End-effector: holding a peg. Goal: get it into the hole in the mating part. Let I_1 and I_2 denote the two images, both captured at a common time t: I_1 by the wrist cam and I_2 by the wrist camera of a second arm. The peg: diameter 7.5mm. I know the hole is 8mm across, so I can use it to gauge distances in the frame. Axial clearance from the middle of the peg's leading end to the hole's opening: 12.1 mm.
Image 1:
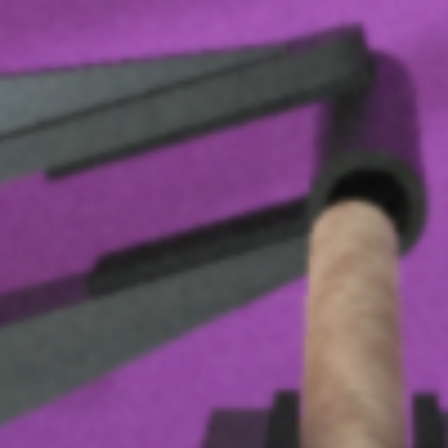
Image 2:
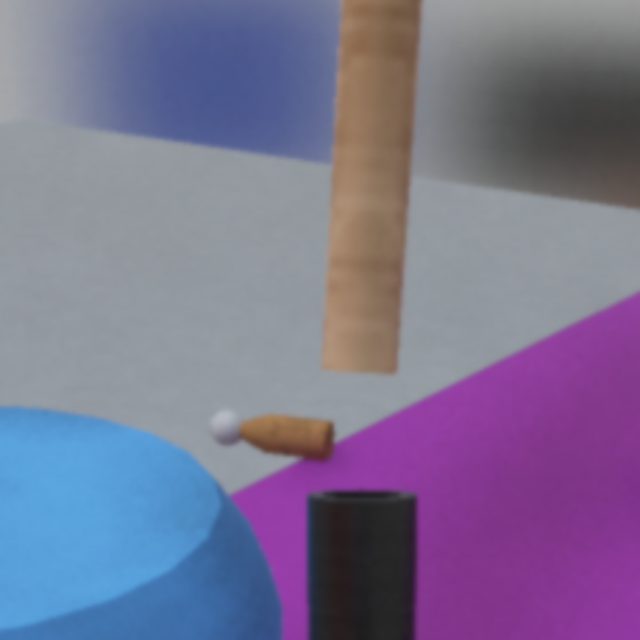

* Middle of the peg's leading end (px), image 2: [358, 371]
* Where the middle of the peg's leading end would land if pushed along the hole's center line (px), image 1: [354, 210]
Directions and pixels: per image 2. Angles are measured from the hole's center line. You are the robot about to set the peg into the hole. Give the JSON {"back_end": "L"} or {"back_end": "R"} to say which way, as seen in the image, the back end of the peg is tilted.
{"back_end": "R"}
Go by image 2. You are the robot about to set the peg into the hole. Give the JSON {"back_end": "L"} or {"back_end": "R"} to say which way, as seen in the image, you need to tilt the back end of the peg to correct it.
{"back_end": "L"}
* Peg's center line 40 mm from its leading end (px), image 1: [354, 420]
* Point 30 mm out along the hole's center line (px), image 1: [368, 298]
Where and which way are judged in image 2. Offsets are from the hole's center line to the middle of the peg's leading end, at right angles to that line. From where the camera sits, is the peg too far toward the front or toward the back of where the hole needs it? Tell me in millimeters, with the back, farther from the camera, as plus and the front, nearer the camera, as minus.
-1.2 mm
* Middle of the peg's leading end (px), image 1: [353, 242]
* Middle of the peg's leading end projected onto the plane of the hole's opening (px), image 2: [358, 495]
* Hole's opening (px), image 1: [368, 209]
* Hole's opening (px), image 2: [361, 494]
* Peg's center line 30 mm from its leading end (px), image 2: [379, 42]
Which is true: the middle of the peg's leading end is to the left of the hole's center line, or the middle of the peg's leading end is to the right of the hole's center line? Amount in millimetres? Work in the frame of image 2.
Left, 0.3 mm
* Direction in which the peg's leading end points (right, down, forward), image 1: [0.00, -0.32, 0.95]
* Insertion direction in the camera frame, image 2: [0.00, 0.98, 0.22]
